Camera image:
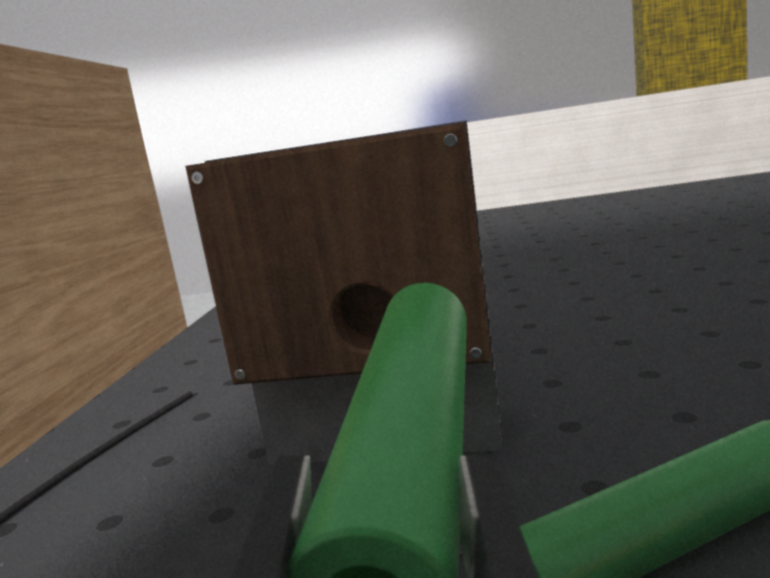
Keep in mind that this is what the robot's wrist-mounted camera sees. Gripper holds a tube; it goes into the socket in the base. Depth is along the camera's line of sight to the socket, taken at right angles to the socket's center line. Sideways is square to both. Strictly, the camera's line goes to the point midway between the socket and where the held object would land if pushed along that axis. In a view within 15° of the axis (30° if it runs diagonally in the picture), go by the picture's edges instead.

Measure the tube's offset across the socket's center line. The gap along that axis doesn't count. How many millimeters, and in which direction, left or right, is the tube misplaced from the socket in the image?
20.1 mm, right
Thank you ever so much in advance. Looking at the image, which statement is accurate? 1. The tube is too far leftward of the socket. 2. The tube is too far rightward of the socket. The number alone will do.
2
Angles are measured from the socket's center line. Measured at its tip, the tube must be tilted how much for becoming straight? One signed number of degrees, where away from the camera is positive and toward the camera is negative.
+4°
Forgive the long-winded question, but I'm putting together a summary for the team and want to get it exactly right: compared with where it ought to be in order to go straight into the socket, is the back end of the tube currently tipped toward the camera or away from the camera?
Away
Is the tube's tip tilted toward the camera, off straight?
Yes.
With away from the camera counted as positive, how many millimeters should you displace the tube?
22.3 mm
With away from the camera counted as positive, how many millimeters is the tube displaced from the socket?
-22.3 mm
